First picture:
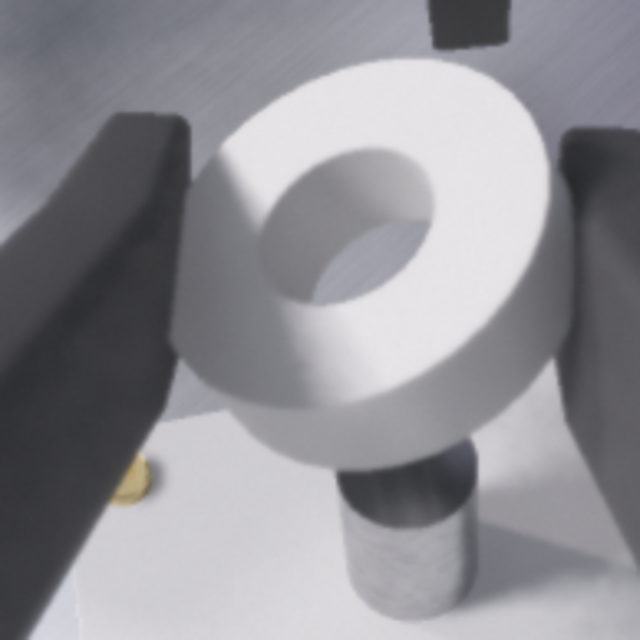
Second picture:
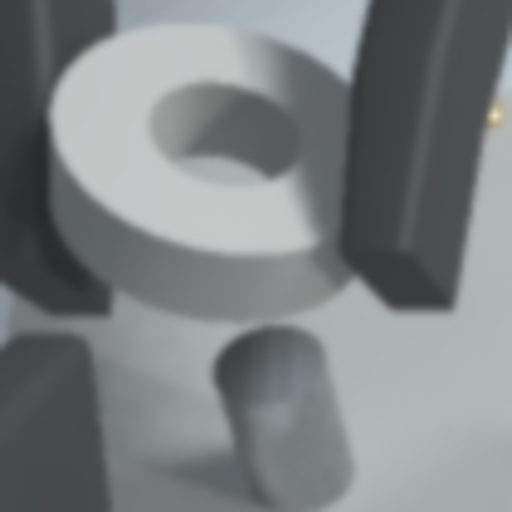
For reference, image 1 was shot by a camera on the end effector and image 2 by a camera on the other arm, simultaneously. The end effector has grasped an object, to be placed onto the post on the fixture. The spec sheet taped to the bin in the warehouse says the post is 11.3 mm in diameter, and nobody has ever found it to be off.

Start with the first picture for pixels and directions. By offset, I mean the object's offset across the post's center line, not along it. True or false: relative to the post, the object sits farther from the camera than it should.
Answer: True

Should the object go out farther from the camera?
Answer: No

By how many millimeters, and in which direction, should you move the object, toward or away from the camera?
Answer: 1.5 mm toward the camera

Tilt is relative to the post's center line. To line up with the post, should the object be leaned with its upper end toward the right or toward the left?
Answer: Its upper end should be leaned toward the right.

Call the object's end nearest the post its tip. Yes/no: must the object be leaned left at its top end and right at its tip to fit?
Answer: no

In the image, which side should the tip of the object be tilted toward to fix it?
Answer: Left
